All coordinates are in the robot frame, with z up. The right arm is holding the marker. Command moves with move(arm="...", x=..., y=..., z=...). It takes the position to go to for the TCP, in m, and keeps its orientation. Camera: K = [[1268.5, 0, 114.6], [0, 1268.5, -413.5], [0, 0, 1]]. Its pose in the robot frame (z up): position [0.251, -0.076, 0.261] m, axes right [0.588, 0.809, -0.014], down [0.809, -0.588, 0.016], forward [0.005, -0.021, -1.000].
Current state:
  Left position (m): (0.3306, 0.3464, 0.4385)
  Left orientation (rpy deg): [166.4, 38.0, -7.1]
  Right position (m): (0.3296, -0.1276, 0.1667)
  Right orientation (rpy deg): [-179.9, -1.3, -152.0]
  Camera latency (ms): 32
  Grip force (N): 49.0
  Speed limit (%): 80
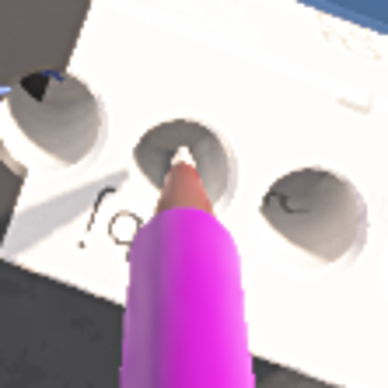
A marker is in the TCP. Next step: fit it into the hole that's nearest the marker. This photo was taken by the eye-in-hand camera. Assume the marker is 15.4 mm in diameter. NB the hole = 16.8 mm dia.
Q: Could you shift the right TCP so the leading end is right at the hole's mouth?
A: move(arm="right", x=0.3329, y=-0.1306, z=0.1650)

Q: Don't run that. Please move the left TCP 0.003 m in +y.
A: move(arm="left", x=0.3306, y=0.3494, z=0.4385)
